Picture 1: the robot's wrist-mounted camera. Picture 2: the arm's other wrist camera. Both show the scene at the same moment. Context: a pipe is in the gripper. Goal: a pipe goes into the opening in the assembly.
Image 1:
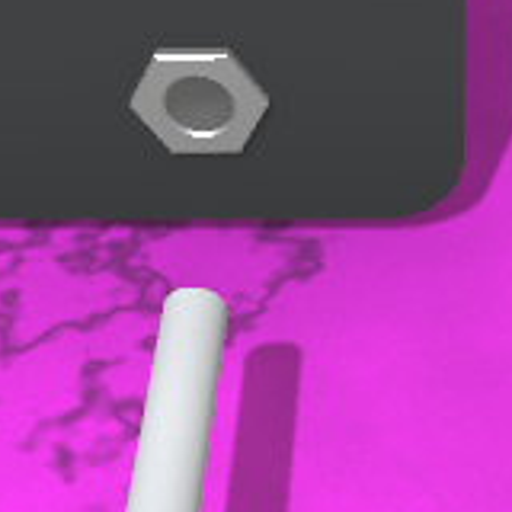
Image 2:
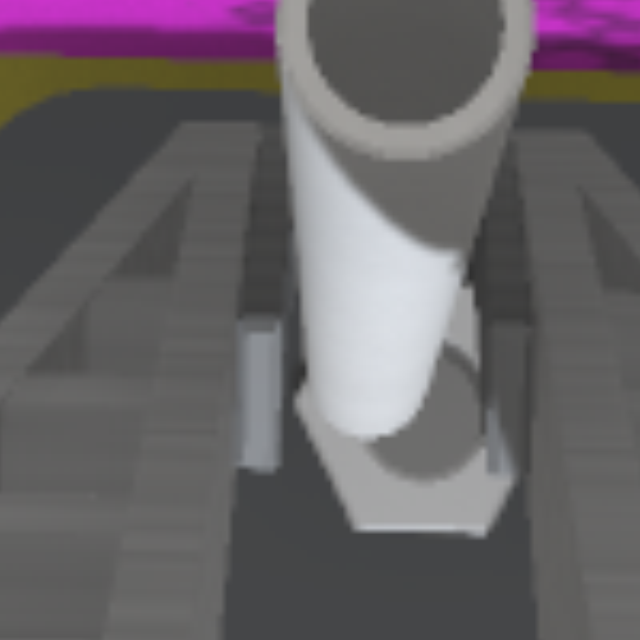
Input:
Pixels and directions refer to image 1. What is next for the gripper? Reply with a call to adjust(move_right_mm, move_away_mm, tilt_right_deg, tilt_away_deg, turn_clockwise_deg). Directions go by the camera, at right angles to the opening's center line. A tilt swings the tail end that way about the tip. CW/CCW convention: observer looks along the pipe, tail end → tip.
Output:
adjust(-4.2, 2.2, 0, 0, 0)
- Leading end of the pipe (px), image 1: (195, 310)
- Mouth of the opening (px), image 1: (198, 106)
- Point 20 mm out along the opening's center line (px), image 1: (182, 194)
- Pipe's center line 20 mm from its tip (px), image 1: (176, 429)
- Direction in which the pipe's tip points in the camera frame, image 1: [0.00, -0.73, 0.68]
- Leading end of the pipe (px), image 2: (368, 369)
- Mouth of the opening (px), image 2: (423, 404)
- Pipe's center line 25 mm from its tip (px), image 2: (372, 331)
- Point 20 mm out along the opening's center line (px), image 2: (429, 383)
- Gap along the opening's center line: 44.0 mm
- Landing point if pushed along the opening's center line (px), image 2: (364, 418)
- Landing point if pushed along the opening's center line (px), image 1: (229, 100)
